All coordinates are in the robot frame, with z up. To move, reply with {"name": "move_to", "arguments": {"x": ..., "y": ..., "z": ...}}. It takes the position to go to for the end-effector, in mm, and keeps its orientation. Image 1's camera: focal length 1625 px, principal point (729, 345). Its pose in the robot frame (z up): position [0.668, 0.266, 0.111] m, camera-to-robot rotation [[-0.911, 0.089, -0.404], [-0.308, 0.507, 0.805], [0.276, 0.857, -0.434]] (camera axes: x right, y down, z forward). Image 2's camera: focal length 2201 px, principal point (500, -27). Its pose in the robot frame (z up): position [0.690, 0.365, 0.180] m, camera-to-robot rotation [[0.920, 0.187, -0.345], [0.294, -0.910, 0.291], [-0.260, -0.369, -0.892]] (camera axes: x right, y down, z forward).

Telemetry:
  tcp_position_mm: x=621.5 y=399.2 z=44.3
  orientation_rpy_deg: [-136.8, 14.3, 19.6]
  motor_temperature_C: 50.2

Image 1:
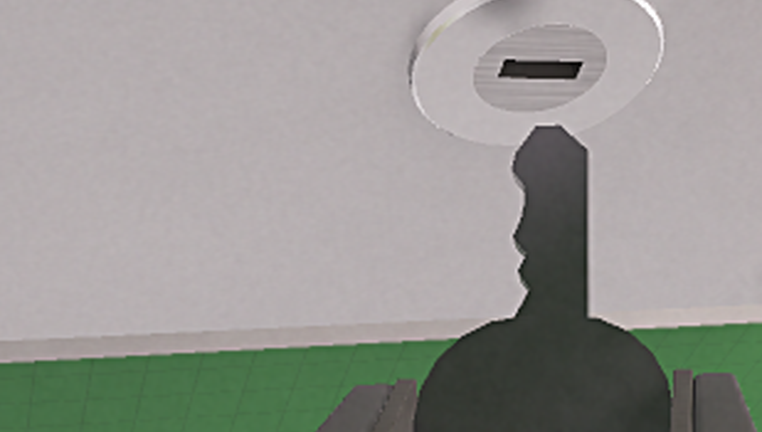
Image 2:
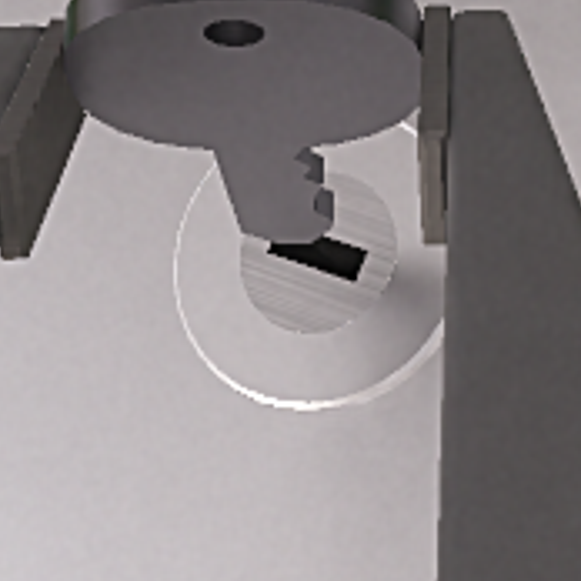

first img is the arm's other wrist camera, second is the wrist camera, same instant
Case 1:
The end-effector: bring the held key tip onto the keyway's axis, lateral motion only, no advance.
{"name": "move_to", "arguments": {"x": 620.5, "y": 399.2, "z": 44.3}}
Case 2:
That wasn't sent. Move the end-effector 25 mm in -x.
{"name": "move_to", "arguments": {"x": 596.5, "y": 399.2, "z": 44.3}}
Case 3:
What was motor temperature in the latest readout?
50.2 C
